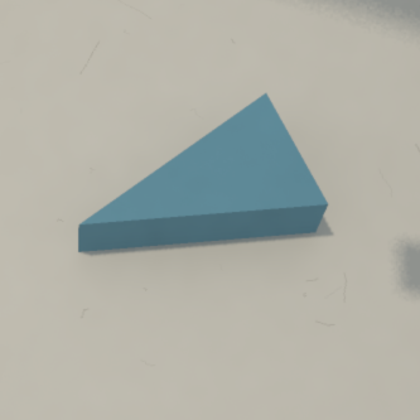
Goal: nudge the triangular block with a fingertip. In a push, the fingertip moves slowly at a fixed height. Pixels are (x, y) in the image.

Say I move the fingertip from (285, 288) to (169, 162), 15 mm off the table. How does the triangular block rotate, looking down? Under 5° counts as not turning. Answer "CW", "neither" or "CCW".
CW
